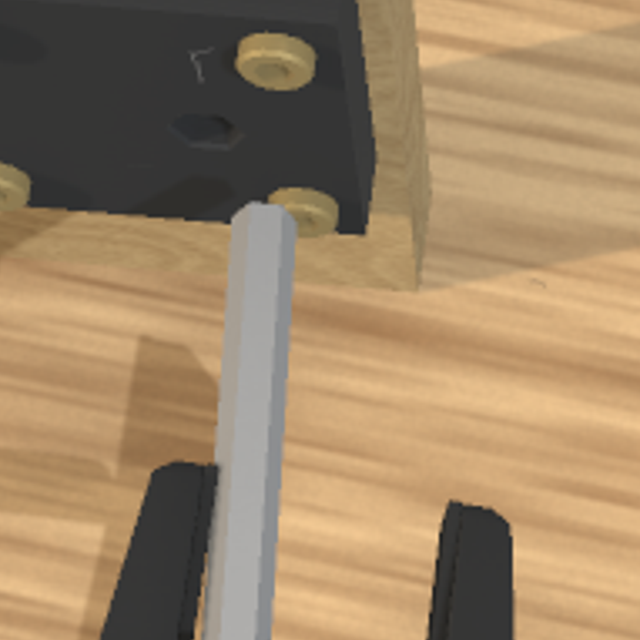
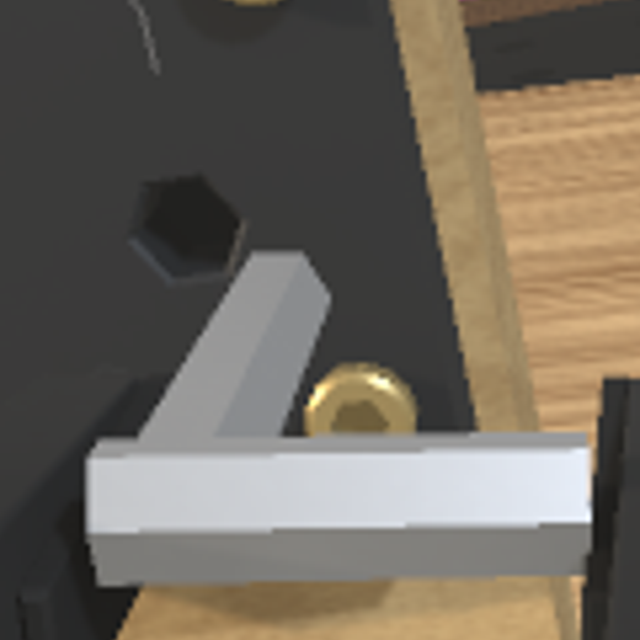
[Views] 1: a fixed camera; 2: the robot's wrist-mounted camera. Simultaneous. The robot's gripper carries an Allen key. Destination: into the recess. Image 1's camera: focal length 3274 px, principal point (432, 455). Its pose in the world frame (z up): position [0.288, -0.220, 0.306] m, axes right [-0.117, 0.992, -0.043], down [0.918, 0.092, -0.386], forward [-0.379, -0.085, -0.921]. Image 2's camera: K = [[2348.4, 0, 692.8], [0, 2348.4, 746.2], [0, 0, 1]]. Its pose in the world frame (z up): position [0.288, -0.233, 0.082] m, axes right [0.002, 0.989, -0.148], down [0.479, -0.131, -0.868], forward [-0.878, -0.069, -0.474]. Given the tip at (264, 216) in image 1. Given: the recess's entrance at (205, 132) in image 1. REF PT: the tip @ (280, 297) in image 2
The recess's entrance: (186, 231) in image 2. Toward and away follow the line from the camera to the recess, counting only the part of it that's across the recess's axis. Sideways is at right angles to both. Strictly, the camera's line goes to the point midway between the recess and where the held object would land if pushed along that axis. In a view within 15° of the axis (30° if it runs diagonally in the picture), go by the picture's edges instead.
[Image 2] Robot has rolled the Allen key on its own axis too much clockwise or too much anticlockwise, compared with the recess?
clockwise
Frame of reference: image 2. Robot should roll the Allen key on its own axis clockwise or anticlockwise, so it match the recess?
anticlockwise
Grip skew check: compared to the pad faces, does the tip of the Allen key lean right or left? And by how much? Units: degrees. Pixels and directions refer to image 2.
left, 4°
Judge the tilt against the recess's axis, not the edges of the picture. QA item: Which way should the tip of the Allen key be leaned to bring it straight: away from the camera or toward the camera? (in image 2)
The tip should be leaned 9° toward the camera.
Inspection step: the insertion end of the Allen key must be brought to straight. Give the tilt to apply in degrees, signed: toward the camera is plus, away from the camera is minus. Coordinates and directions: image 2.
9°
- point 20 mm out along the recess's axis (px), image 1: (172, 333)
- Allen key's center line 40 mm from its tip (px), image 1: (237, 615)
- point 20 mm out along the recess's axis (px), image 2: (113, 342)
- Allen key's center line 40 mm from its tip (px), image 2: (193, 474)
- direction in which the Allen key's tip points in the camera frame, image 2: [-0.07, -0.36, 0.93]
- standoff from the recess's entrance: 6.4 mm
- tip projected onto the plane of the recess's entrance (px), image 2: (297, 264)
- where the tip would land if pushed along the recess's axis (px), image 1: (274, 152)
